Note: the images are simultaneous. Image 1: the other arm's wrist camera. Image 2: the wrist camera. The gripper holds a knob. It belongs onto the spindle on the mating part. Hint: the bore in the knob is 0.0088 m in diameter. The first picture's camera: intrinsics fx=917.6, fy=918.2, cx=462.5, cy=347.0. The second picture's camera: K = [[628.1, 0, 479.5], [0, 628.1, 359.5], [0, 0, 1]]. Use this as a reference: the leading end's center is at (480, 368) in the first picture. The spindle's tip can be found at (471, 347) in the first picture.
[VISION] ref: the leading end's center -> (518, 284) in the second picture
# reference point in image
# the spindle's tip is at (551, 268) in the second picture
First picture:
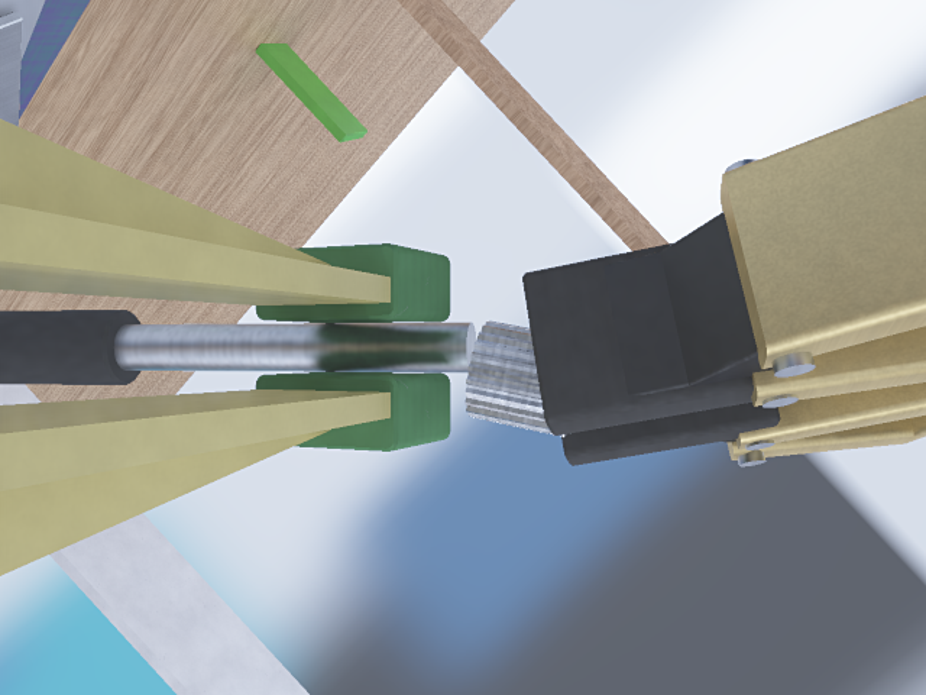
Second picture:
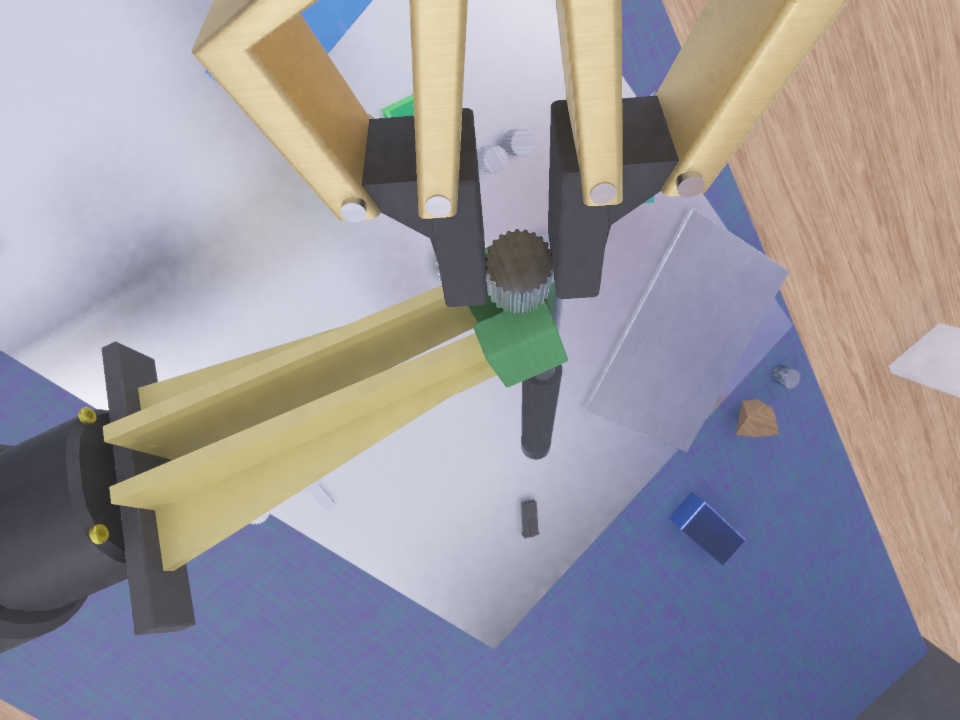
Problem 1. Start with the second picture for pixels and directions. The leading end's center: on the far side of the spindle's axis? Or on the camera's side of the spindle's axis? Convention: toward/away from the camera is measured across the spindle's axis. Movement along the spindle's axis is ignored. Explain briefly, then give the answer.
The second picture: leading end at (518, 284), spindle at (551, 268)
The first picture: leading end at (480, 368), spindle at (471, 347)
Let g be the gap along the axis, d the offset away from the second picture's camera, and s the offset to the right in the second picture
s ≈ -7.9 mm
In the second picture it looks -4.5 mm out along the axis: 0.53 g + 0.85 d + 0.04 s = -4.5
In the first picture it looks 1.3 mm out along the axis: 0.98 g + 0.08 d + 0.19 s = 1.3
Solving: g = 3.4 mm, d = -7.1 mm
So: camera's side
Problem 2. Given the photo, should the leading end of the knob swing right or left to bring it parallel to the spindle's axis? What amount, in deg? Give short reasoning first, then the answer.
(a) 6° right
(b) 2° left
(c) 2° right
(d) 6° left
Leading end at (518, 284)
10 mm back along its center line: (519, 269)
If it were straight, that would be at (518, 261)
The difference has a component of 1.3 px right
At about 4.43 px/mm, that's 1.3 / 4.43 = 0.3 mm
Its back end leans asin(0.3 / 10) = 2° that way, so its leading end points left
So: c
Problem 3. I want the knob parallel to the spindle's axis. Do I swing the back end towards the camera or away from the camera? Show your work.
If it were straight, the knob would be seen about 31° from end-on
It's seen about 20° from end-on
Its back end leans 31 - 20 = 11° towards the camera, so its leading end points away from the camera
So: away
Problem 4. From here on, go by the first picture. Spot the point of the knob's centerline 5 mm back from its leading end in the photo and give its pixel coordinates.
(511, 374)
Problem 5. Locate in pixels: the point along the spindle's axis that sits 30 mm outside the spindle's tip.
(654, 347)
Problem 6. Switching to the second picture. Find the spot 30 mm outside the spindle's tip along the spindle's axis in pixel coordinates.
(558, 189)
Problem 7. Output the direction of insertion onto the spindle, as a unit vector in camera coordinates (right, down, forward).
[0.06, 0.40, 0.91]
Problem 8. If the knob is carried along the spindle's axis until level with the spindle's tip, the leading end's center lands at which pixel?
(518, 291)
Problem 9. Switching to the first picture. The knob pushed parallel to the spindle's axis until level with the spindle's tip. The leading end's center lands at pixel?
(458, 368)
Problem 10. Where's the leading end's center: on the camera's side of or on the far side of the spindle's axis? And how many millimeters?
10.1 mm to the camera's side
